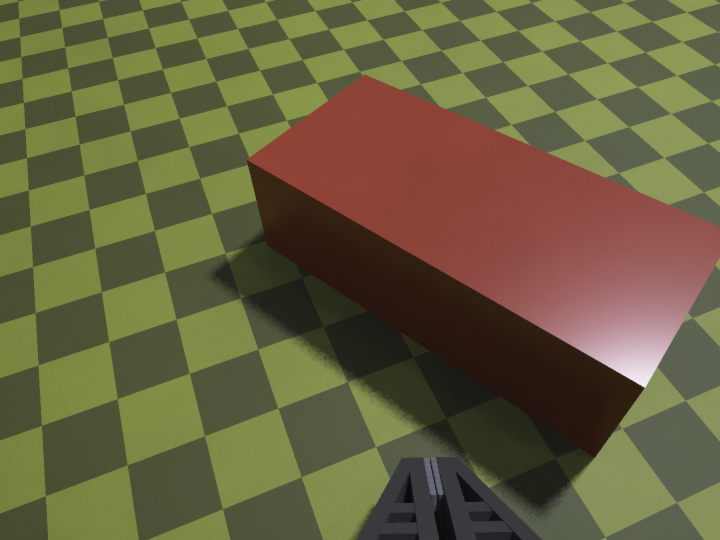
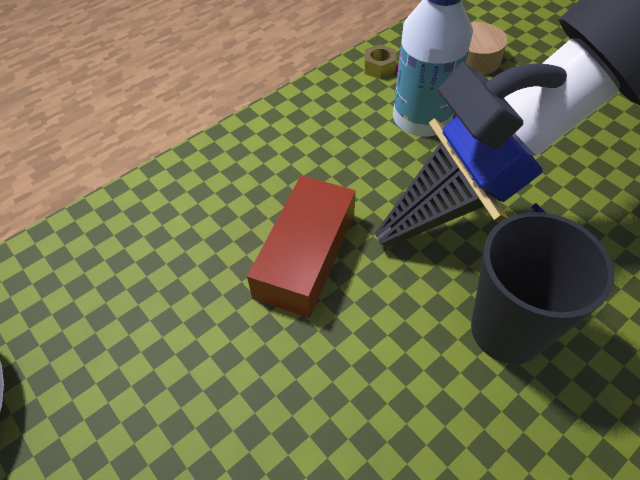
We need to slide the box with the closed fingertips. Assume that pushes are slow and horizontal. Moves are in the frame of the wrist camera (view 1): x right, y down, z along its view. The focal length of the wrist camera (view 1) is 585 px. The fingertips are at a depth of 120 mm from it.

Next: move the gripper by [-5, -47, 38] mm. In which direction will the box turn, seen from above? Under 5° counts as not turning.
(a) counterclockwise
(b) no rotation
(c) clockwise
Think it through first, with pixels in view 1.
The push goes from [429, 480] to [394, 257].
In view 1, it goes mostly up.
The center of mass is at [464, 240]. Projected to the push's height, it's at [461, 256].
The push's line passes left of the center of mass.
Pushing up, left of the center of mass, turns it clockwise.
Answer: c
